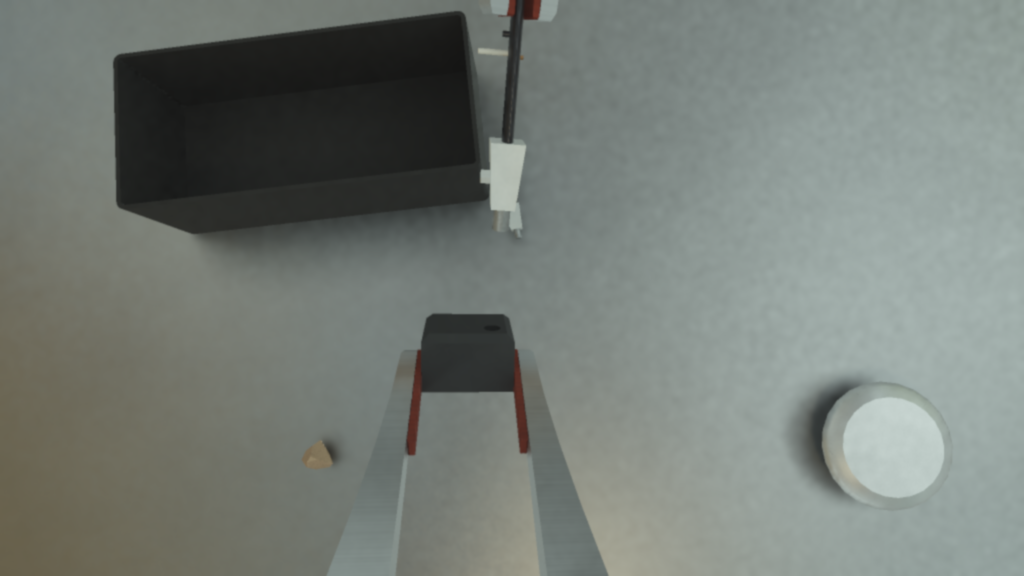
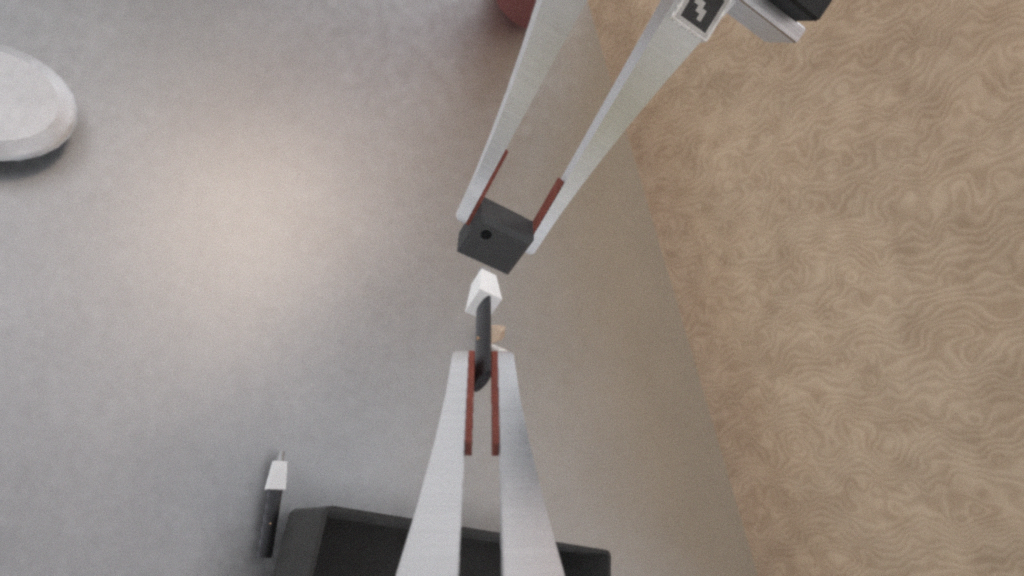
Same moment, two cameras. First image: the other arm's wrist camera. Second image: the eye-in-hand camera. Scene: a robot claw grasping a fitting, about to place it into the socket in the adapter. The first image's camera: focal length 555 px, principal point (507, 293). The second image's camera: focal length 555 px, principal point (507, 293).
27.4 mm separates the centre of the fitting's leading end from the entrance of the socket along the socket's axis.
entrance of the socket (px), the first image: (492, 328)
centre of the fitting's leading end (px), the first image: (500, 229)
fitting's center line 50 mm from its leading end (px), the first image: (517, 11)
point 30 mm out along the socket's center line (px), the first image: (494, 218)
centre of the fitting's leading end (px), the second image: (483, 271)
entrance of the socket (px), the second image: (486, 234)
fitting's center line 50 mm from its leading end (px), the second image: (482, 360)
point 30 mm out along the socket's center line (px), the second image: (484, 282)
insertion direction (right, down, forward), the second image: [-0.01, -0.65, 0.76]
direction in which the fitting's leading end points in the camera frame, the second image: [-0.03, -0.54, 0.84]
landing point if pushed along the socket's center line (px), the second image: (485, 228)
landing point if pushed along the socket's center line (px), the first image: (498, 331)
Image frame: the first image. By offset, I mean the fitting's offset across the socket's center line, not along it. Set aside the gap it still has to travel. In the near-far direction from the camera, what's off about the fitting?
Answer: It's too near the camera.
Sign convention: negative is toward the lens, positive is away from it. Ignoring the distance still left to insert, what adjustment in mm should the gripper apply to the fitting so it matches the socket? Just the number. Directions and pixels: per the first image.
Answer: 2
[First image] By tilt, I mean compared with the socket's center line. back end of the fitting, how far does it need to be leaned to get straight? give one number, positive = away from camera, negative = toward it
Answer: +7°
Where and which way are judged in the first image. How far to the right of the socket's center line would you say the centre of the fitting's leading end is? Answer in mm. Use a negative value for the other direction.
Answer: 2
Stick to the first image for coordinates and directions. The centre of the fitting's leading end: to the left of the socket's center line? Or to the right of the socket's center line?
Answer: right
